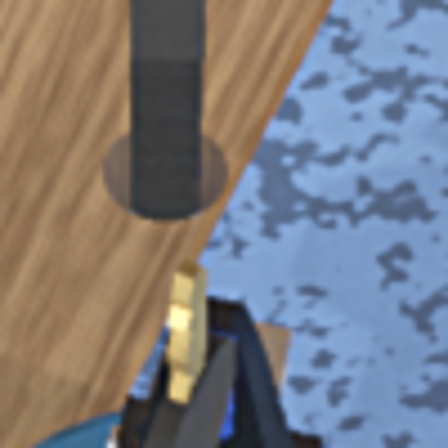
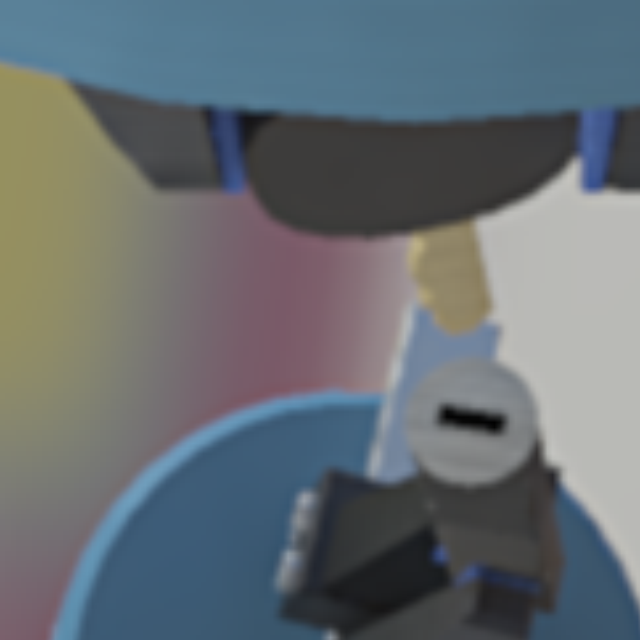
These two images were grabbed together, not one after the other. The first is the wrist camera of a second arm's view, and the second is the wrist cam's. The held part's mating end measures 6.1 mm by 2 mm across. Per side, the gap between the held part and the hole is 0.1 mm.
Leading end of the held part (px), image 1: [188, 269]
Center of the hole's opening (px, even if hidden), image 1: [165, 170]
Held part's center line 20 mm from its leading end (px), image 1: [185, 380]
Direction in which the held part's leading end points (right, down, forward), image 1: [0.01, -0.75, -0.66]
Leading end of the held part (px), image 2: [460, 323]
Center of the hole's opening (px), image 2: [471, 419]
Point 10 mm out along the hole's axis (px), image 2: [460, 377]
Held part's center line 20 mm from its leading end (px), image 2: [433, 215]
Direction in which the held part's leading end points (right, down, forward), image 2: [0.13, 0.50, 0.86]
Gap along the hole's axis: 15.8 mm
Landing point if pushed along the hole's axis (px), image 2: [477, 394]
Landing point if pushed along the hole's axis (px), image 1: [191, 170]
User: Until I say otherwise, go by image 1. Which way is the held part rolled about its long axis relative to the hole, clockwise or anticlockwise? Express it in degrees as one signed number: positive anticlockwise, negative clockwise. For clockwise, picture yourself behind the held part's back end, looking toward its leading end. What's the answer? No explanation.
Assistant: 23
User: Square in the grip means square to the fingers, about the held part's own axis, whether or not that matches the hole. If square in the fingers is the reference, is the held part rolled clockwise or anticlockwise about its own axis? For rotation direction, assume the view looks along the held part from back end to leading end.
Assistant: Anticlockwise
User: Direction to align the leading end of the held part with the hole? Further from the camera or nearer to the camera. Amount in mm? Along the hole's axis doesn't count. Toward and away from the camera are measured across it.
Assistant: 0.1 mm nearer
